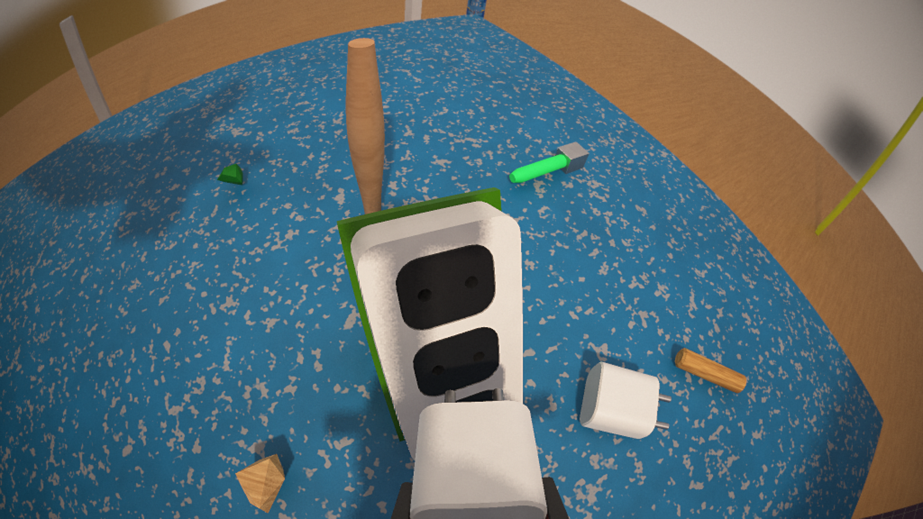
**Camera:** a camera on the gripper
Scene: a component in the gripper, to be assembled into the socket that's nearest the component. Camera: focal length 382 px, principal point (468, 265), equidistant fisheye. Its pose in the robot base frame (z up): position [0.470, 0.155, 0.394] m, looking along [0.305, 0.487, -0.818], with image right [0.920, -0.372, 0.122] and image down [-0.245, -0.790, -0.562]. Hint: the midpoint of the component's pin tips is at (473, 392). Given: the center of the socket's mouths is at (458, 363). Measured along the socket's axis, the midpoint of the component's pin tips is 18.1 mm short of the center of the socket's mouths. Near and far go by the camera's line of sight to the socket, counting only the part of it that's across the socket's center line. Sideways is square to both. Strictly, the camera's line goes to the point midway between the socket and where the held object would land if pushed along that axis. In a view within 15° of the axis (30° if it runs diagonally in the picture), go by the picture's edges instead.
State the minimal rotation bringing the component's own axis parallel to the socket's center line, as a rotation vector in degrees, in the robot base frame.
[1, 11, 18]
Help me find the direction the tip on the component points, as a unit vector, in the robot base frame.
[0.37, 0.79, -0.49]
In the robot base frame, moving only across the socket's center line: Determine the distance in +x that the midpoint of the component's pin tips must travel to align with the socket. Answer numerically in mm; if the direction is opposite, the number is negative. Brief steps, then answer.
Move right ≈ 0.9 mm, along [0.95, 0.15, 0.26]
Move away from the camera ≈ -0.9 mm, along [0.30, -0.49, -0.82]
x: 0.9 × 0.95 + -0.9 × 0.3 = 0.6 mm
Answer: 0.6
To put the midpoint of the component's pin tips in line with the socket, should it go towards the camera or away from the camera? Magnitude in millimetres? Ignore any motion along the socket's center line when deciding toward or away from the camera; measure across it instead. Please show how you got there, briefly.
Tip at (473, 392), socket at (458, 363)
Gap along the axis ≈ 18.1 mm
Pushed straight in, it lands at (457, 365)
Its miss has a component of 1.4 px away from the camera
Scale that way ≈ 1.64 px/mm
Offset = 1.4 / 1.64 = 0.9 mm
Answer: 0.9 mm towards
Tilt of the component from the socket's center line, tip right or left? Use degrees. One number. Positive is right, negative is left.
20
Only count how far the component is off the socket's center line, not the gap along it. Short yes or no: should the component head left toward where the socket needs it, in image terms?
No
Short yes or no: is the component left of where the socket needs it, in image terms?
Yes
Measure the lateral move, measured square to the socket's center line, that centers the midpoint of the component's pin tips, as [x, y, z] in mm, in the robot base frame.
[0.6, 0.5, 0.9]
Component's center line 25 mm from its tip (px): (475, 440)
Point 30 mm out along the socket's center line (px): (487, 409)
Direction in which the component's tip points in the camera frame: [-0.02, -0.44, 0.90]
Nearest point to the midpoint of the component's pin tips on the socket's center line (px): (475, 389)
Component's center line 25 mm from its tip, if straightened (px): (501, 435)
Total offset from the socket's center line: 1.2 mm
